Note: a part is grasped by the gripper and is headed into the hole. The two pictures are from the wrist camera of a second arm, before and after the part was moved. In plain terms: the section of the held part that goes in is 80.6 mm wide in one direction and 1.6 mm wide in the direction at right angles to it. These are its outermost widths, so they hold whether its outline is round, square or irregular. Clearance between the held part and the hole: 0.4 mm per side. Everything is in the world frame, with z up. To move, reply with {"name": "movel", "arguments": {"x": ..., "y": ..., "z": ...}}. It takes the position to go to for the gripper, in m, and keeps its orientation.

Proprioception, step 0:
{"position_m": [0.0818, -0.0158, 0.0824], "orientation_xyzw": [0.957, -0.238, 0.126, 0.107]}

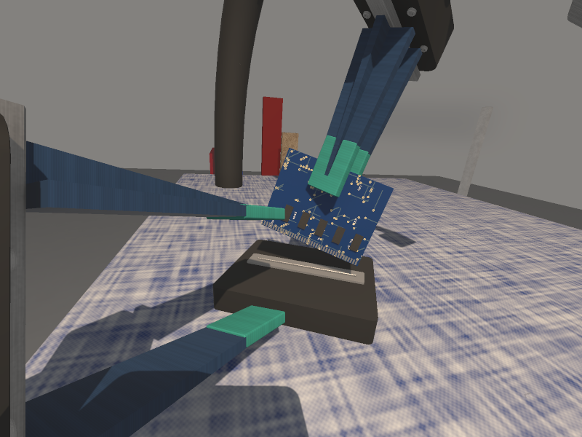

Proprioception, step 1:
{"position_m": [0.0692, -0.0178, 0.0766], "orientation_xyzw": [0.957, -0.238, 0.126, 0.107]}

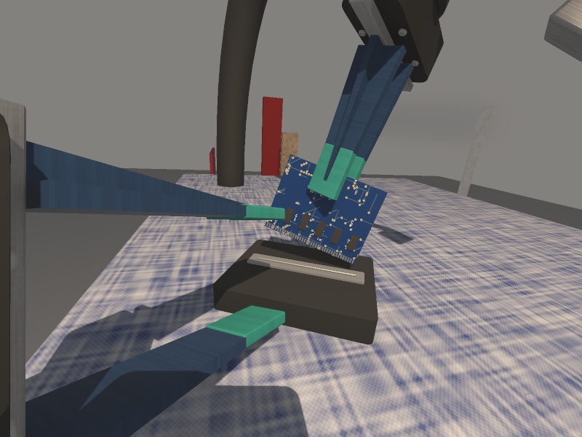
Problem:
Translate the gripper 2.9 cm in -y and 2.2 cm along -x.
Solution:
{"name": "movel", "arguments": {"x": 0.0472, "y": -0.0468, "z": 0.0766}}
